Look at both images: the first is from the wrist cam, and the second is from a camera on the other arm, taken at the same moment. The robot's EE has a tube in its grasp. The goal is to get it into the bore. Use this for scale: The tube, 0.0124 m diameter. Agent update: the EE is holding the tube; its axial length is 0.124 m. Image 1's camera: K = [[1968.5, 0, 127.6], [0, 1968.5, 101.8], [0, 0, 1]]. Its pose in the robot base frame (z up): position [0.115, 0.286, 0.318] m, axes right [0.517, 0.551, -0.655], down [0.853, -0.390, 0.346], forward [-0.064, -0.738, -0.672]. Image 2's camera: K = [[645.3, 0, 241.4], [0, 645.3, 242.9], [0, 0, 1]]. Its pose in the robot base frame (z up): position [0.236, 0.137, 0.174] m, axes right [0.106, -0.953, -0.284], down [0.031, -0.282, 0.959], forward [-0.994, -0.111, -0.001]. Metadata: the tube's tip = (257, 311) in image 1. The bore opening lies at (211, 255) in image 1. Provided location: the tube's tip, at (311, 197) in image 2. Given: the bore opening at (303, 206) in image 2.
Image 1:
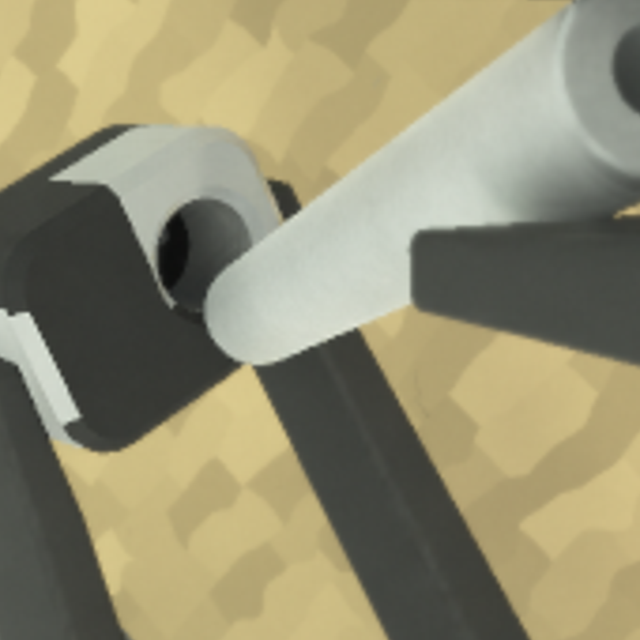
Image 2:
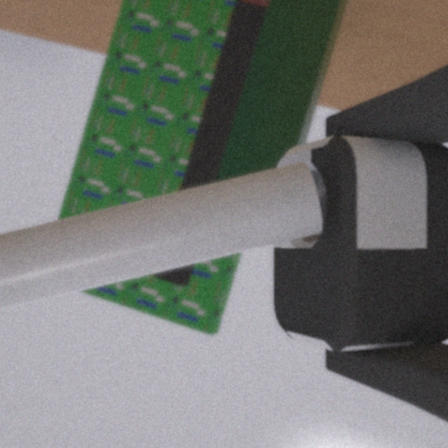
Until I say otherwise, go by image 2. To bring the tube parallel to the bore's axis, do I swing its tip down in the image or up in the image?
down

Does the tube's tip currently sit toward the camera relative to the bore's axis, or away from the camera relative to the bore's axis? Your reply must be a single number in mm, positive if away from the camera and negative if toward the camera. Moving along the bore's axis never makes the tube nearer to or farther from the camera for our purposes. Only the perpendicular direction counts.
-8

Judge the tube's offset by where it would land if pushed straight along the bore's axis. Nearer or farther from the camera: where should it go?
farther

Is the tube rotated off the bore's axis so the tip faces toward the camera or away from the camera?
toward

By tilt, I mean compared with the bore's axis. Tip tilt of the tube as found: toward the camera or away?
As found, the tip is tilted 21° toward the camera.

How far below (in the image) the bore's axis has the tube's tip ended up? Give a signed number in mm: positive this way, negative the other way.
-2

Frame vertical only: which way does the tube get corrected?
Toward the bottom
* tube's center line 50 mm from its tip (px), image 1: (356, 252)
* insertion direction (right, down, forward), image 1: [-0.49, 0.00, 0.87]
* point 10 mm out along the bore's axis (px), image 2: (253, 204)
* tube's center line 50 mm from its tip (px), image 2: (20, 267)
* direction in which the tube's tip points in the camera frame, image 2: [0.97, -0.24, 0.04]
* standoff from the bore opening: 3 mm
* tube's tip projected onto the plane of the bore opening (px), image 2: (325, 197)
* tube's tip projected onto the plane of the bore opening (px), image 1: (244, 309)

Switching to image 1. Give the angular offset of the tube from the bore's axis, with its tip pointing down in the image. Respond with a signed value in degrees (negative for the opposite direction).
+8

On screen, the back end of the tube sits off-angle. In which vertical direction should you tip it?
Down
